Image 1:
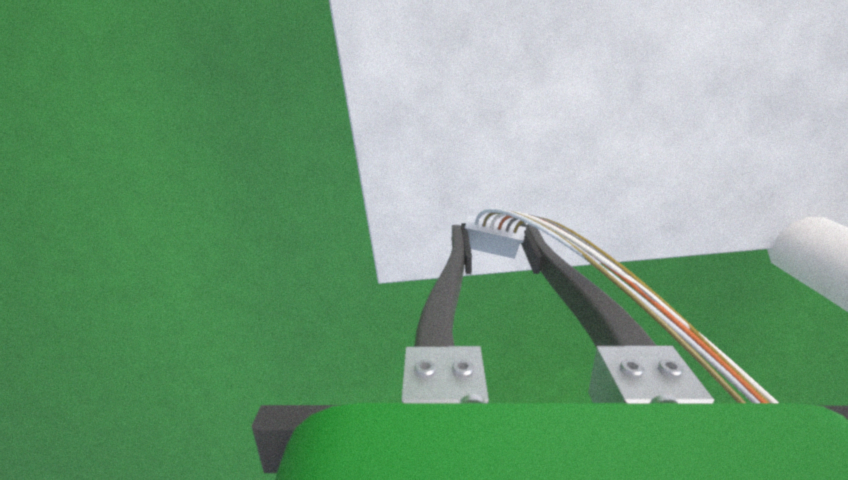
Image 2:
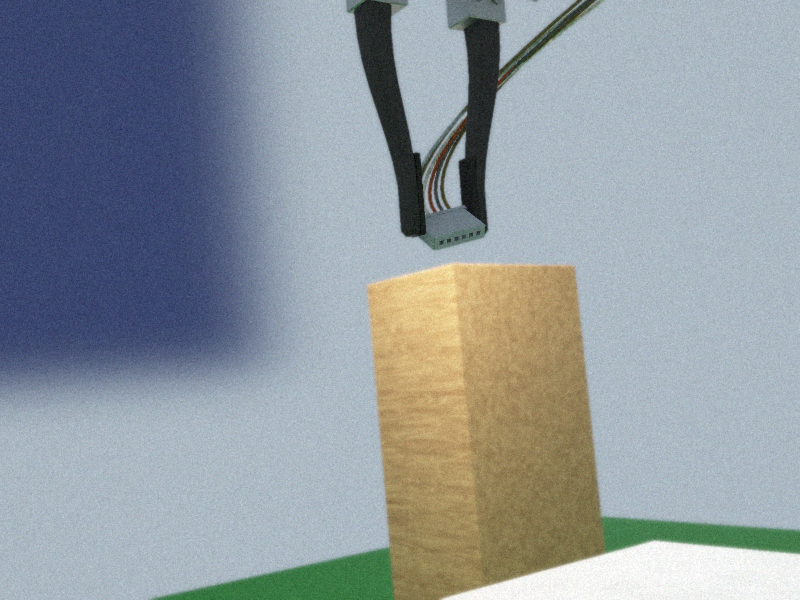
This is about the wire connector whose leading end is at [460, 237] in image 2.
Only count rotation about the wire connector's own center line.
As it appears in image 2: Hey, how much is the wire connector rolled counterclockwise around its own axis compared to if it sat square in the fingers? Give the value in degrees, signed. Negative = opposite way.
15
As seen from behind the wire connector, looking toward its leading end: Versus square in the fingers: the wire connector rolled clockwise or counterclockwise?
Clockwise
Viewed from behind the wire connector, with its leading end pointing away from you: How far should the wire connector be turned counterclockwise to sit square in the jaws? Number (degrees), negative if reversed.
15
